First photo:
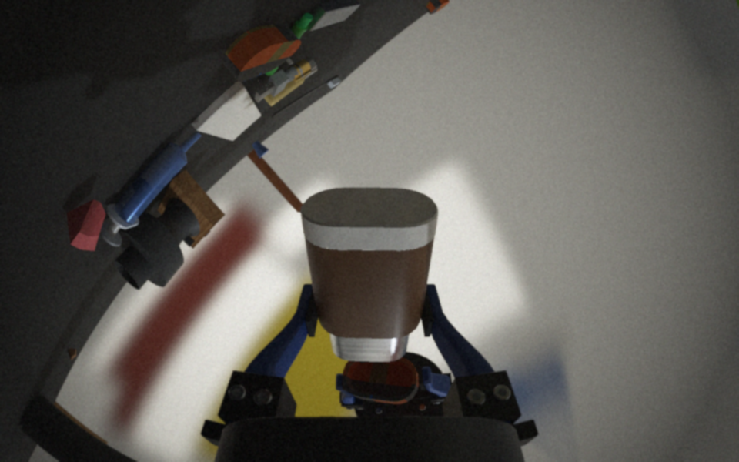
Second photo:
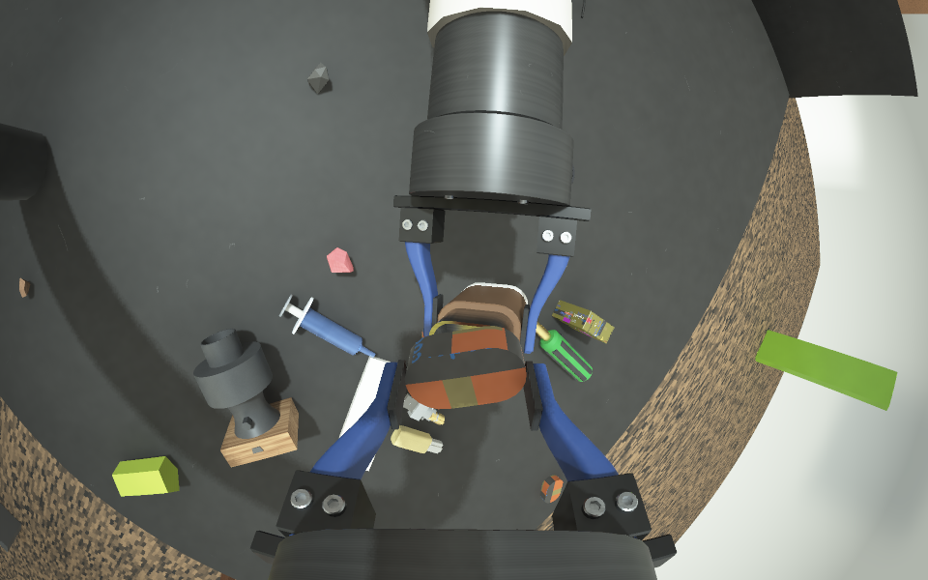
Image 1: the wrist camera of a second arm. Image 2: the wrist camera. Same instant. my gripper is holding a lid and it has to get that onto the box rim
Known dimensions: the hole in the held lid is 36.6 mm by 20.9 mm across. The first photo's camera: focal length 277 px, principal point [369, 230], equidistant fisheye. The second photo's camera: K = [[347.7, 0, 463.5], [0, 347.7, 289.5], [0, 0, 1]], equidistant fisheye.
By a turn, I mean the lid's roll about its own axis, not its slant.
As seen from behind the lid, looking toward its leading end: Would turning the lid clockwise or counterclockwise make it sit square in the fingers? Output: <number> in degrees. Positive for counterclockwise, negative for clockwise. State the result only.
-12

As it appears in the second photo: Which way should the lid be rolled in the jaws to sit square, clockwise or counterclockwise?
clockwise
